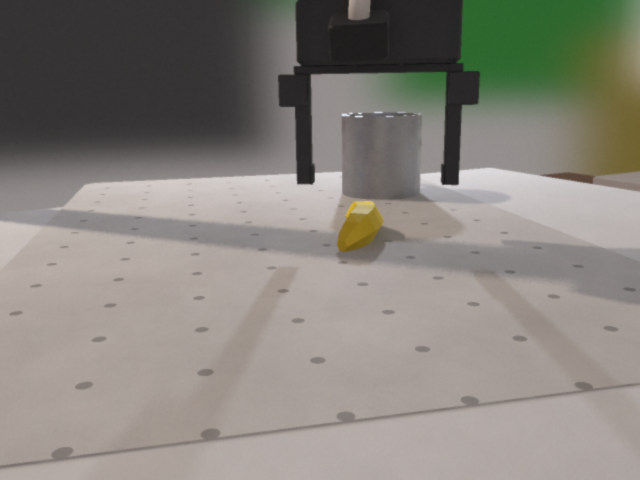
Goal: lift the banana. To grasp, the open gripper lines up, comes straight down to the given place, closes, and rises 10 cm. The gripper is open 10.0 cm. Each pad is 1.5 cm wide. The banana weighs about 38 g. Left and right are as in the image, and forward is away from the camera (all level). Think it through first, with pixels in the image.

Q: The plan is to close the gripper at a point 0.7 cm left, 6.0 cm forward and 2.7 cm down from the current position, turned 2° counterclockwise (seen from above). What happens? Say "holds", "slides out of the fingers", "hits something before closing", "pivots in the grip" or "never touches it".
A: Open fingertips: (307, 203) and (419, 203)
Their height above the table: 1.6 cm
Way in: clear.
Between the pads: nothing. They close 1.0 cm to the side of it.
Answer: never touches it
